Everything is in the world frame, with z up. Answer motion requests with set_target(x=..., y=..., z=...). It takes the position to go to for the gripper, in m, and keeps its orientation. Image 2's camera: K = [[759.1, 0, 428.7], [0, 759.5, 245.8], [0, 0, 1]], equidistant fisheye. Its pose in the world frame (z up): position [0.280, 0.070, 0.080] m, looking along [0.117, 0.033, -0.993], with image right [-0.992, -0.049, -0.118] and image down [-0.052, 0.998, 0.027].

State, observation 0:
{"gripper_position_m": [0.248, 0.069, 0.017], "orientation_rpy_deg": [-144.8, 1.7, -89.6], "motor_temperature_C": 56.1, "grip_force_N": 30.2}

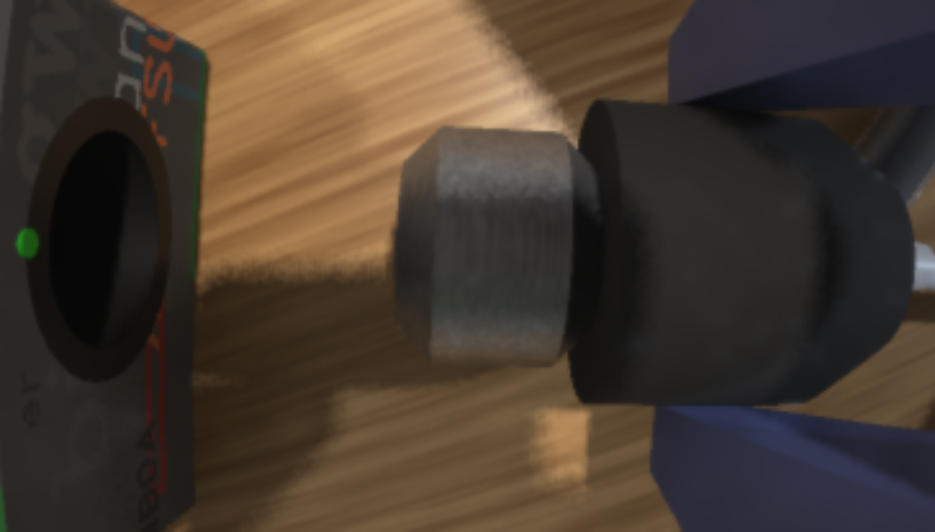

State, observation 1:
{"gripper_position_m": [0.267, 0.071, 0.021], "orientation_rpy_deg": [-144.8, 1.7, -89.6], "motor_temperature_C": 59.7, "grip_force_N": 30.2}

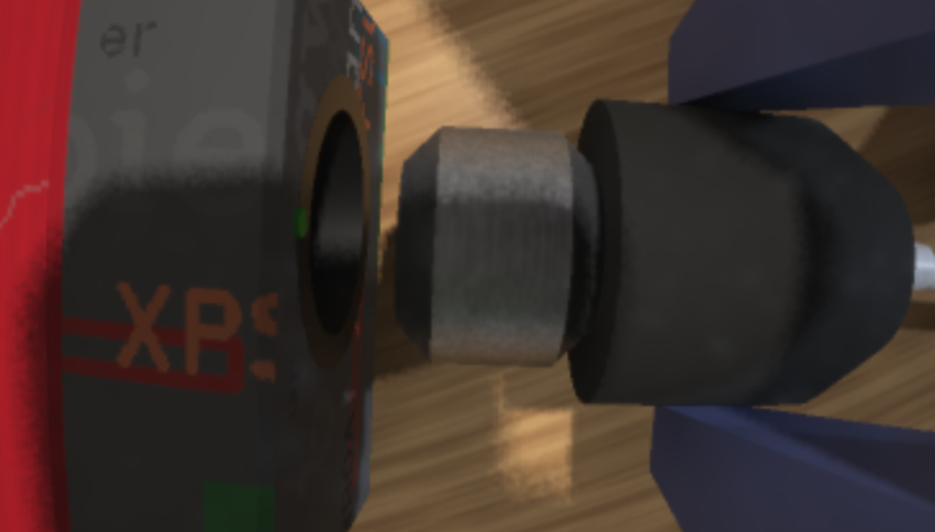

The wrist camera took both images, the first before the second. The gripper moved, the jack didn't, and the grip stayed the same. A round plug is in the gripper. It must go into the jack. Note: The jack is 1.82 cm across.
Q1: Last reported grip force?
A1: 30.2 N
